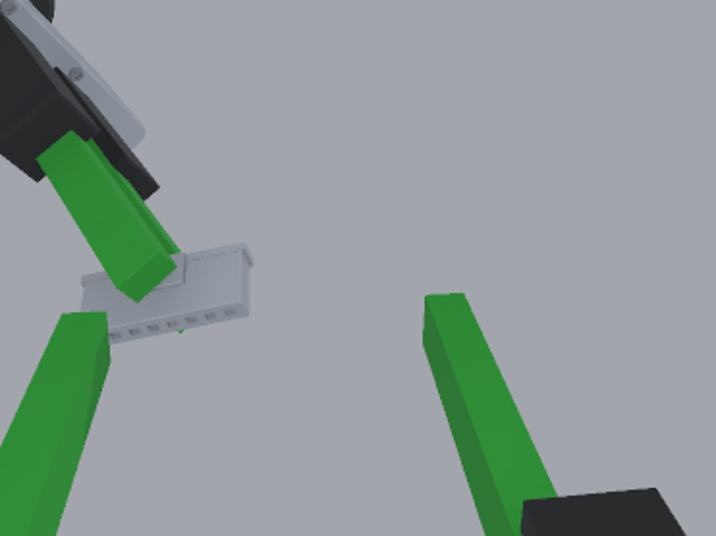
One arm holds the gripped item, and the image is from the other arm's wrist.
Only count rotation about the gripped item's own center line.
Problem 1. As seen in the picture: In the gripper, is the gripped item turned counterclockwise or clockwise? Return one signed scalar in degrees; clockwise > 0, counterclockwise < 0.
11
